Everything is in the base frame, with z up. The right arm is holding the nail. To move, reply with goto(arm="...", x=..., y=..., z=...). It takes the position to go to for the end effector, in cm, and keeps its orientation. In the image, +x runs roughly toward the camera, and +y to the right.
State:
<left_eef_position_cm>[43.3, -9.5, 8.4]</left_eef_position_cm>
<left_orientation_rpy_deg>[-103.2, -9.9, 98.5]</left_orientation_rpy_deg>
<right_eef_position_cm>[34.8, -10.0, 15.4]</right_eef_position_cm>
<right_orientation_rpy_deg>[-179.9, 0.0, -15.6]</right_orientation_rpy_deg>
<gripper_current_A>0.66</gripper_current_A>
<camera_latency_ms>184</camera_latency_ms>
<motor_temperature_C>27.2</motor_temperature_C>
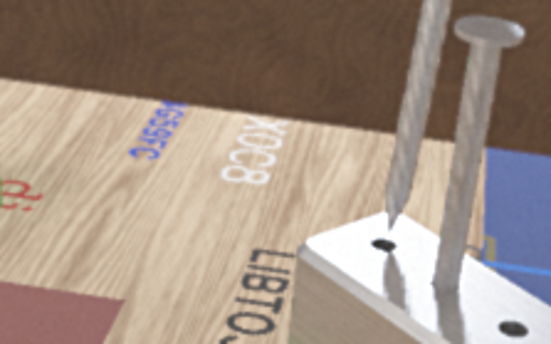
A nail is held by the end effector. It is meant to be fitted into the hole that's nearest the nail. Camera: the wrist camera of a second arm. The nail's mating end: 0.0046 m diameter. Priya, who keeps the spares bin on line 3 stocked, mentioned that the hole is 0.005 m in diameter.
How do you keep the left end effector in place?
goto(arm="left", x=43.3, y=-9.5, z=8.4)
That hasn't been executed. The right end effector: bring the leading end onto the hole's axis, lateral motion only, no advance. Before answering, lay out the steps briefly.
Now at [34.8, -10.0, 15.4]
Move by [0.3, -0.1, 0.0]
x: 34.8 + 0.3 = 35.1
y: -10.0 - 0.1 = -10.1
z: 15.4 + 0.0 = 15.4
Answer: goto(arm="right", x=35.1, y=-10.1, z=15.4)
